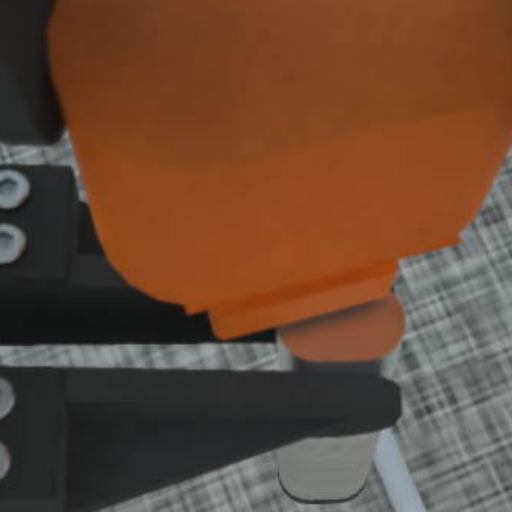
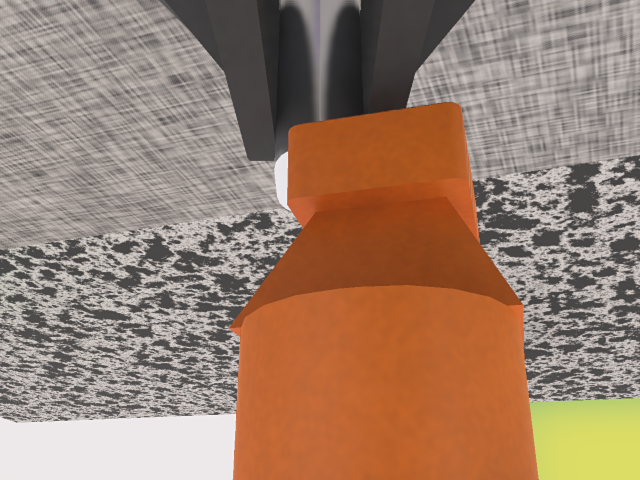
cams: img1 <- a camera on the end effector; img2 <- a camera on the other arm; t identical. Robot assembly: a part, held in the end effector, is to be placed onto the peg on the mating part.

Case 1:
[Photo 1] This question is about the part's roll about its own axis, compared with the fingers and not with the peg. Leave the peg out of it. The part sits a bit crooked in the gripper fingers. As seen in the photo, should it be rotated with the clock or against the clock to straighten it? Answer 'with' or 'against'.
with

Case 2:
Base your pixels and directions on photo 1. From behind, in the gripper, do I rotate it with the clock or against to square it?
with

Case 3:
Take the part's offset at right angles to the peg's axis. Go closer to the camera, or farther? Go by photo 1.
Closer.

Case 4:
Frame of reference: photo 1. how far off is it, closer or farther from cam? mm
farther, 8 mm

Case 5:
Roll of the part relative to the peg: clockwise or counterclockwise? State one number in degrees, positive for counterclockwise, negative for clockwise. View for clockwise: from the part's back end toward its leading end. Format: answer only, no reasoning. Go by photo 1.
15

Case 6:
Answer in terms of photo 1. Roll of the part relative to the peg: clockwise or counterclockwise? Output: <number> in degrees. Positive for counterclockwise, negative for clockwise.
15

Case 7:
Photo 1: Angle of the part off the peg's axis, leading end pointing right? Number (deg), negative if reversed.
-3
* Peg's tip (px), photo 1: (341, 320)
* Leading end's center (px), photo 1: (286, 257)
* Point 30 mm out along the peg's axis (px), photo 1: (352, 229)
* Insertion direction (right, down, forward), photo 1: [-0.01, 0.37, 0.93]
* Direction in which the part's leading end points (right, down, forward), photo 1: [-0.06, 0.37, 0.93]
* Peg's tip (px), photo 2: (320, 183)
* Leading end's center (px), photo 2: (390, 169)
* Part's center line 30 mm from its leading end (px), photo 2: (402, 432)
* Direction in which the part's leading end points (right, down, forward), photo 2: [0.00, -0.91, 0.41]
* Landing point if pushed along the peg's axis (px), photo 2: (389, 151)
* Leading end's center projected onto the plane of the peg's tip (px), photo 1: (286, 265)

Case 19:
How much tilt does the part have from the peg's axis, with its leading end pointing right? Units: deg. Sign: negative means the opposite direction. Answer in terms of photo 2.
0
